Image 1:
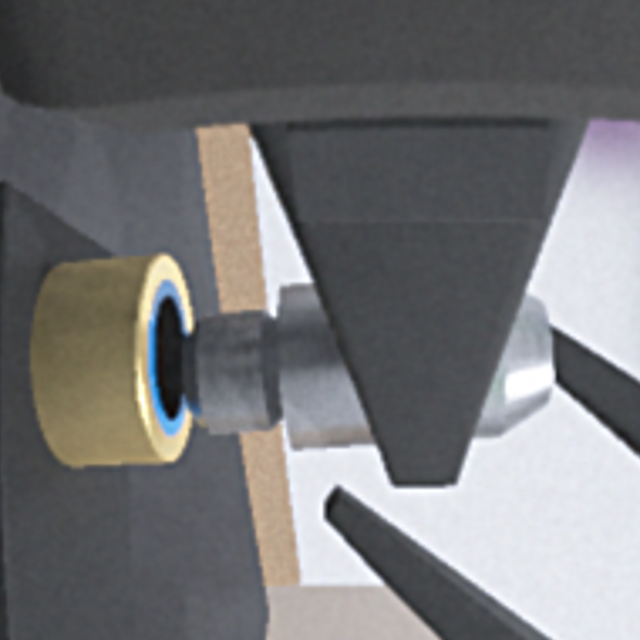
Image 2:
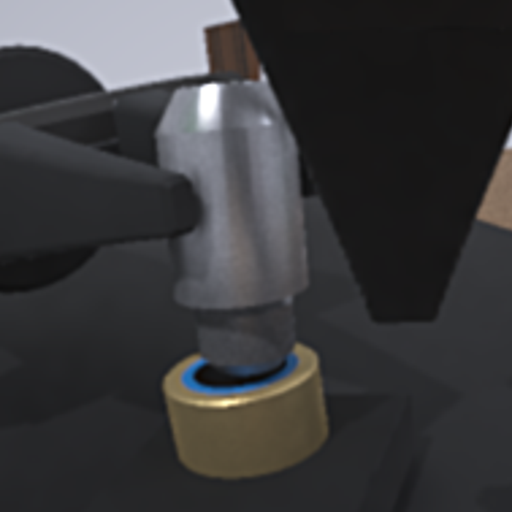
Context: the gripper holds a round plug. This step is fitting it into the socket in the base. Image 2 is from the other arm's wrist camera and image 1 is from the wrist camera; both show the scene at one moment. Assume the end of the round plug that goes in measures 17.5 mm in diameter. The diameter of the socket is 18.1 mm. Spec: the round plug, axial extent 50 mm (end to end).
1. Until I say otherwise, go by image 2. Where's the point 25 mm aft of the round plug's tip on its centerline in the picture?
(235, 228)

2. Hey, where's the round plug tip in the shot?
(249, 363)

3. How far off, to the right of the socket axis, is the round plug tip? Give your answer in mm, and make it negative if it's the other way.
2.0

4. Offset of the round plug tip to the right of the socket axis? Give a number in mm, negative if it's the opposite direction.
2.0

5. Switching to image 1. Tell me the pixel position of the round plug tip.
(191, 376)

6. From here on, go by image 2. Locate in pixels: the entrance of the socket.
(239, 368)

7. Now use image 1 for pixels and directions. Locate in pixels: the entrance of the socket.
(170, 357)

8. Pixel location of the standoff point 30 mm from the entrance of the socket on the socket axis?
(384, 350)

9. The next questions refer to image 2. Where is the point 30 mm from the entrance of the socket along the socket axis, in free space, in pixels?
(214, 213)

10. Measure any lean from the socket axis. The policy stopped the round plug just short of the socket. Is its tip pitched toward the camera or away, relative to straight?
Its tip is pitched toward the camera.

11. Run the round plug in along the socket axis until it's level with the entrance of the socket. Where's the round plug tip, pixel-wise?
(251, 374)

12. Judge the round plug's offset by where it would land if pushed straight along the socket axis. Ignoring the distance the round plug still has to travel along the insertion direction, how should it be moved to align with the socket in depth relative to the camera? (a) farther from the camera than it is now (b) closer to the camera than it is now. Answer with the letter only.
a

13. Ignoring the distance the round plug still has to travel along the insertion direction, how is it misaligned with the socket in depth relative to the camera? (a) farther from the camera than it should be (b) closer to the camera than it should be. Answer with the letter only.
b

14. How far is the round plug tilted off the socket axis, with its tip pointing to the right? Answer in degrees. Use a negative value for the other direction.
-3

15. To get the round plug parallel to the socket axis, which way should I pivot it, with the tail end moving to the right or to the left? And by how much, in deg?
3° left

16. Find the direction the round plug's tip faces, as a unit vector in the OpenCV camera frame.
[0.05, 0.93, 0.37]

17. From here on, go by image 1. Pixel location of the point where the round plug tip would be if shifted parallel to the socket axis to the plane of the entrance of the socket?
(176, 377)

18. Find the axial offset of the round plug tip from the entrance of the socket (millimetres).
2.2
